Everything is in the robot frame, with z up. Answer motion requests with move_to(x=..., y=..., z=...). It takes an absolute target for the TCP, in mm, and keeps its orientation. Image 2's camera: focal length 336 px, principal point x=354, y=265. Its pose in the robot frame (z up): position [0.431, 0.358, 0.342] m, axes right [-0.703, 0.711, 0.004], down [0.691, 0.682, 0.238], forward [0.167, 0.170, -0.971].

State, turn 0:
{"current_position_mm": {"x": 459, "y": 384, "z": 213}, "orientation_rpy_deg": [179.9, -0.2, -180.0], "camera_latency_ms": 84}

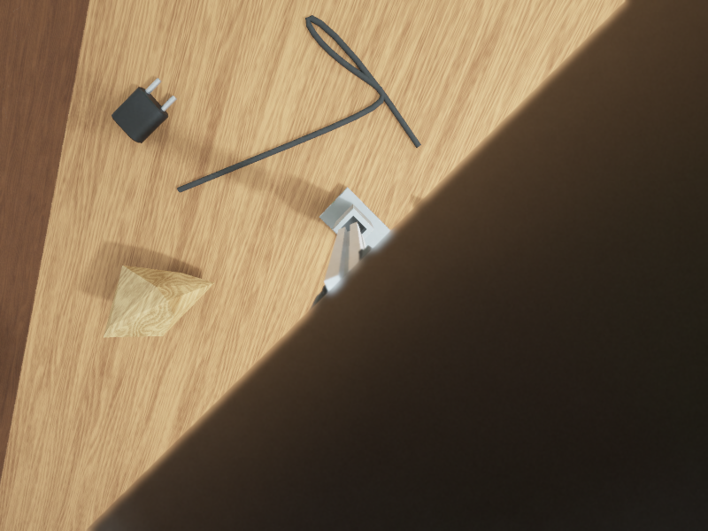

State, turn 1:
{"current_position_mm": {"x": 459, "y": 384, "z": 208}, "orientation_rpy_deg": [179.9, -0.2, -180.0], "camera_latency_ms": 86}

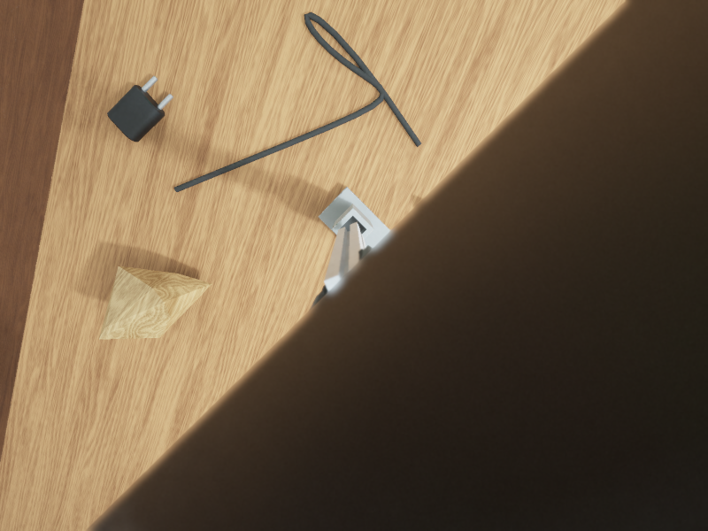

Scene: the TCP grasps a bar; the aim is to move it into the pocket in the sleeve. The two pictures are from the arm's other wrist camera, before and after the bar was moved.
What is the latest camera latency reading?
86 ms
